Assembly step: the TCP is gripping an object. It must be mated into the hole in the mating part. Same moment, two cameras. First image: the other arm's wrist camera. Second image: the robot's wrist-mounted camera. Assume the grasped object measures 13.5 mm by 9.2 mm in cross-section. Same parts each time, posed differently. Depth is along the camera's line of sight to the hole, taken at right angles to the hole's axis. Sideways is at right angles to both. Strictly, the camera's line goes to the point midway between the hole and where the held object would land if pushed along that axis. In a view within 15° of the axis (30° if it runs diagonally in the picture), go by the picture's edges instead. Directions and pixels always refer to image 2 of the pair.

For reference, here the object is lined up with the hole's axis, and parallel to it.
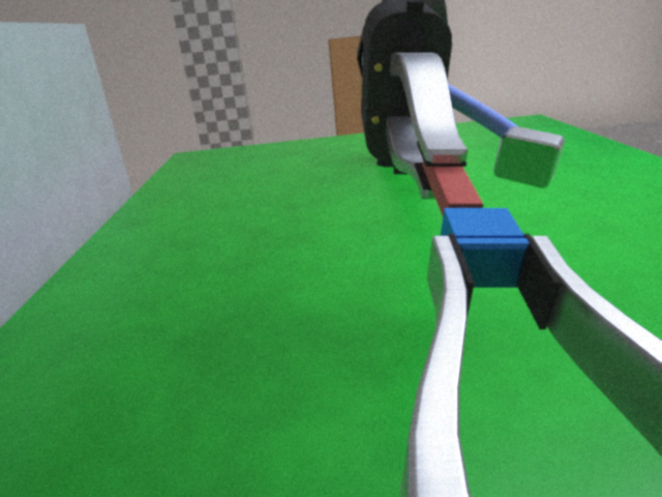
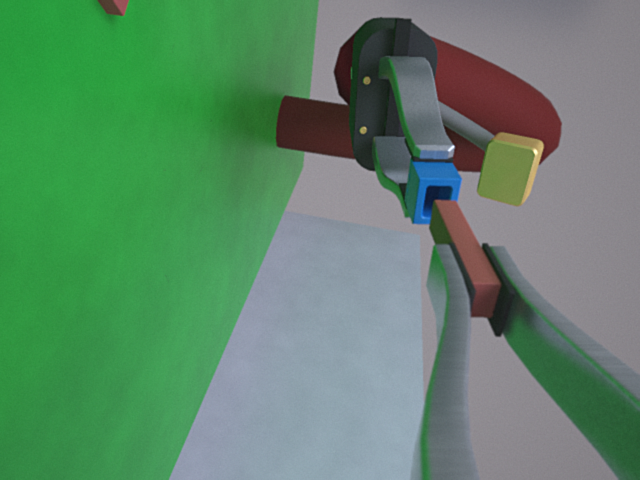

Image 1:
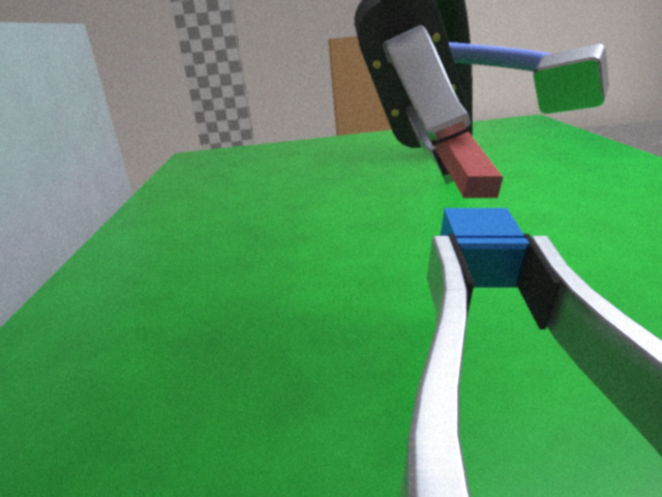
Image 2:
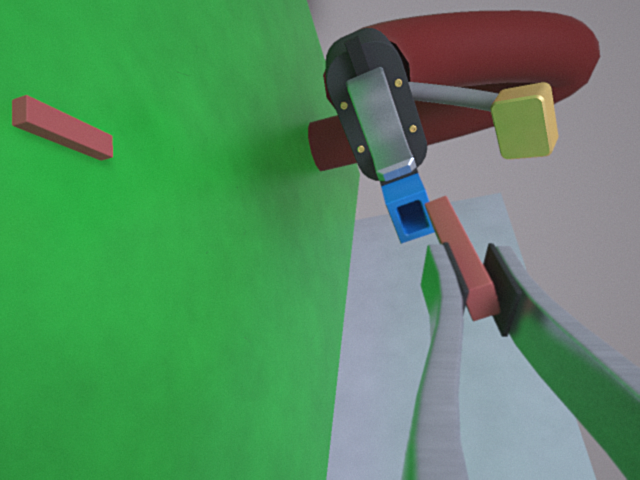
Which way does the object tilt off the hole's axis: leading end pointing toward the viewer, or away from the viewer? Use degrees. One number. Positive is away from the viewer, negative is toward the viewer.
-2
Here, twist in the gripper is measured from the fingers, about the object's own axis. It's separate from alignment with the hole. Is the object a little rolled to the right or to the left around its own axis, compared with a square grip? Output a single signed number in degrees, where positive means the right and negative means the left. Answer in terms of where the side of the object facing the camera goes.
-26
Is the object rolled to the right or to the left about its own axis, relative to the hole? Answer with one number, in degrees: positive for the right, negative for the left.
-2
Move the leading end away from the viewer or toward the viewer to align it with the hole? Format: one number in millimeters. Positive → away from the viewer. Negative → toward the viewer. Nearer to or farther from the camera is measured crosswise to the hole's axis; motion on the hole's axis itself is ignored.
5
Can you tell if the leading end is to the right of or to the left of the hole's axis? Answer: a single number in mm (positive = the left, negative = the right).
-11
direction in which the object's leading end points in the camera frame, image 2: [-0.02, -0.56, 0.83]

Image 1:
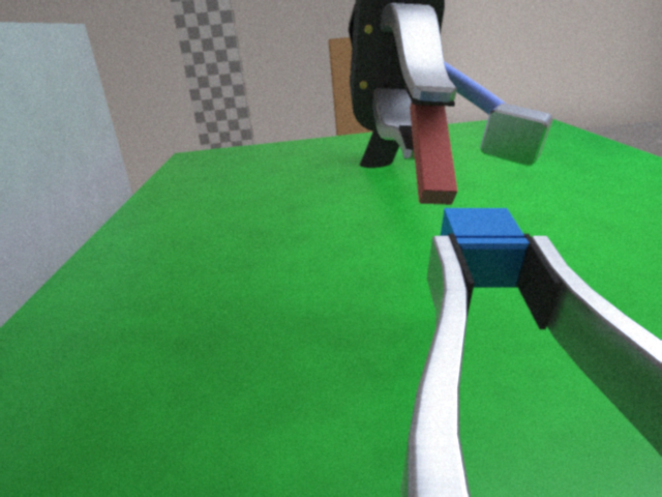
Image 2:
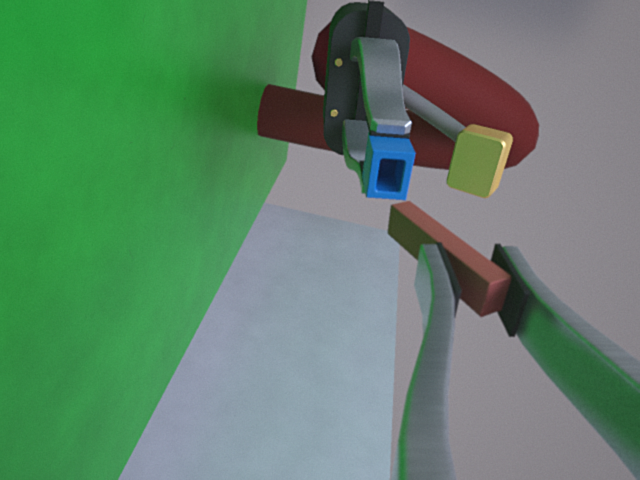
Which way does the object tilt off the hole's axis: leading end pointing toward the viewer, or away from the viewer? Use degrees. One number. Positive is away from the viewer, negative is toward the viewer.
-10
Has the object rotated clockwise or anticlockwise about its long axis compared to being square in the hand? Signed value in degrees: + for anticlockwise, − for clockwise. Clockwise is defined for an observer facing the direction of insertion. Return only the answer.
0
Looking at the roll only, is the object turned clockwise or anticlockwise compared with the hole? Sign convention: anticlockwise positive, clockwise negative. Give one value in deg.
3
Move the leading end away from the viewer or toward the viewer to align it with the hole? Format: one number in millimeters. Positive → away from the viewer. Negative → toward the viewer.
-9
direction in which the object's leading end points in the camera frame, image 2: [-0.43, -0.49, 0.76]

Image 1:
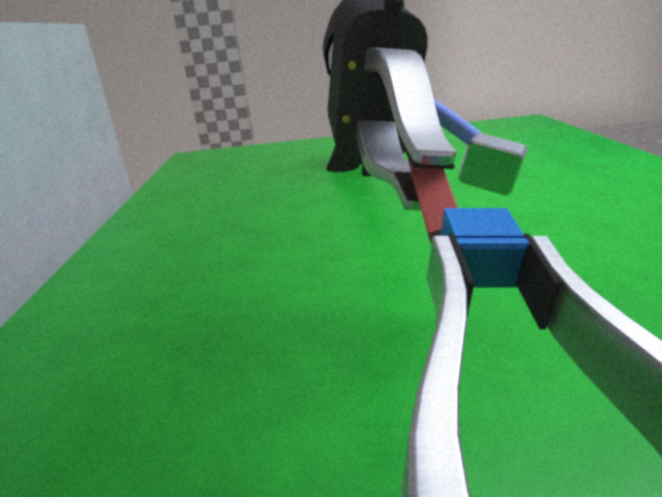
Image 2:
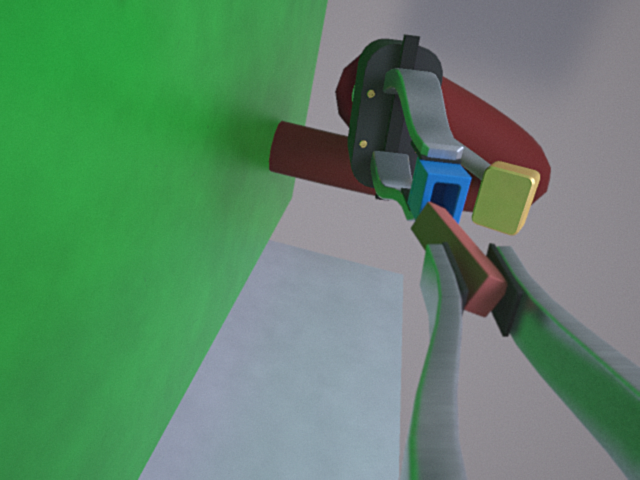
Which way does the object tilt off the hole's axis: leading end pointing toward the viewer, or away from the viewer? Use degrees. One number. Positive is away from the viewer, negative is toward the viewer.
-6
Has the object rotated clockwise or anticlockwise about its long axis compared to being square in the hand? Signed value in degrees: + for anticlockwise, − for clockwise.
-26
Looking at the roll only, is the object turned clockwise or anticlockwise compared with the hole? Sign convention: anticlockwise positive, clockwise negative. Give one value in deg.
-21
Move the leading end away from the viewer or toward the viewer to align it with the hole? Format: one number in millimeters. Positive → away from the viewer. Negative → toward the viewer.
-2
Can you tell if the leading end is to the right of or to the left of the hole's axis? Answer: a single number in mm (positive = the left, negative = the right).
9
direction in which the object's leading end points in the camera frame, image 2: [-0.13, -0.48, 0.87]
